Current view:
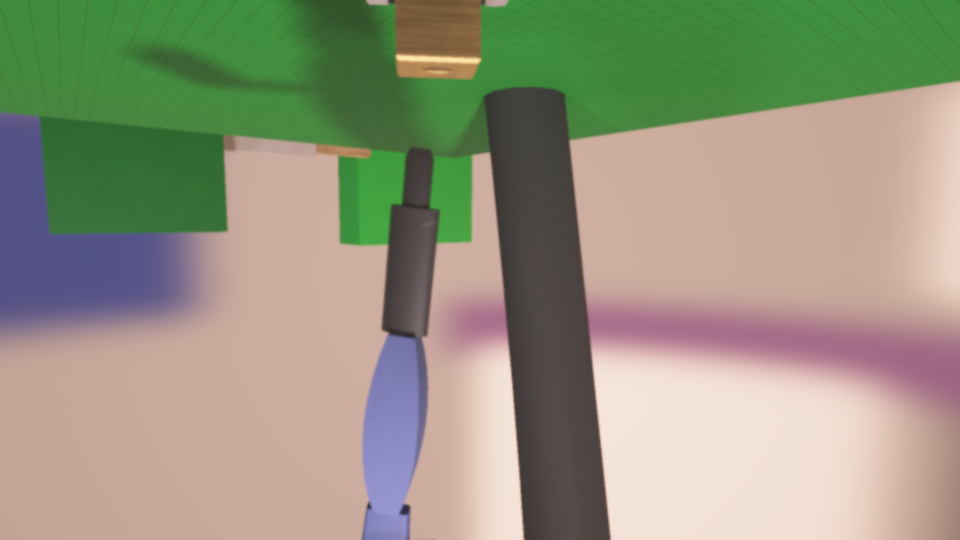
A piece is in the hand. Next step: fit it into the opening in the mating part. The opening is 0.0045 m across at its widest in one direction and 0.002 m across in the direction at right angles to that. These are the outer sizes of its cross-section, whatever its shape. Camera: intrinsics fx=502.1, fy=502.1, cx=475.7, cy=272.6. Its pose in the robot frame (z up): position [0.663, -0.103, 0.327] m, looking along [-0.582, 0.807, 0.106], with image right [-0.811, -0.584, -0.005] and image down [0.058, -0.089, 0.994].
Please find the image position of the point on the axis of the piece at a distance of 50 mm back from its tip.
[391, 471]

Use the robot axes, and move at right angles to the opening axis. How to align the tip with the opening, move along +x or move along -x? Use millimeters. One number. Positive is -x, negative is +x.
3.5

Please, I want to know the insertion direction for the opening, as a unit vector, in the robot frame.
[0.01, 0.00, -1.00]

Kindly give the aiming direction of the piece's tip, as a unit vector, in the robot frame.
[-0.02, -0.17, -0.99]

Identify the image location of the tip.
[420, 148]

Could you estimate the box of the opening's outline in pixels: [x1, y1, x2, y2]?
[421, 67, 453, 72]

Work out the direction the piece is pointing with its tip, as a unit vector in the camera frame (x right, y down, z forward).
[0.12, -0.97, -0.23]

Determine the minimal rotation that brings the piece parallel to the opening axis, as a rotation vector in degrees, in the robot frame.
[10, -1, 0]

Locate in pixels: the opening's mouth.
[437, 70]

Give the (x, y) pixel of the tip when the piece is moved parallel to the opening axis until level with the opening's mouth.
[419, 63]

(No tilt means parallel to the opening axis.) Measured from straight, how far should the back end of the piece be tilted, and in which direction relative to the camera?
8.0°, toward the camera

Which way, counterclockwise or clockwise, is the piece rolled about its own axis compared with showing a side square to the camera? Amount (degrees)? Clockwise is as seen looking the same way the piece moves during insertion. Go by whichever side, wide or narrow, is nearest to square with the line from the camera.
counterclockwise, 12.2 degrees

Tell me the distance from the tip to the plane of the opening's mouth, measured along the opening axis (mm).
11.1 mm

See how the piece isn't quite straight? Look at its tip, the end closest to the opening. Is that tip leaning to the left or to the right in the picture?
Right

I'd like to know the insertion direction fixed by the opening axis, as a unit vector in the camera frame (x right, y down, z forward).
[0.00, -0.99, -0.11]

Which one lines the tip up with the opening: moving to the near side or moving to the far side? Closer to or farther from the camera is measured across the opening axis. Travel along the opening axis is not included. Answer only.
far side

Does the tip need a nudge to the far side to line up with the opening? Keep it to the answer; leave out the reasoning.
yes
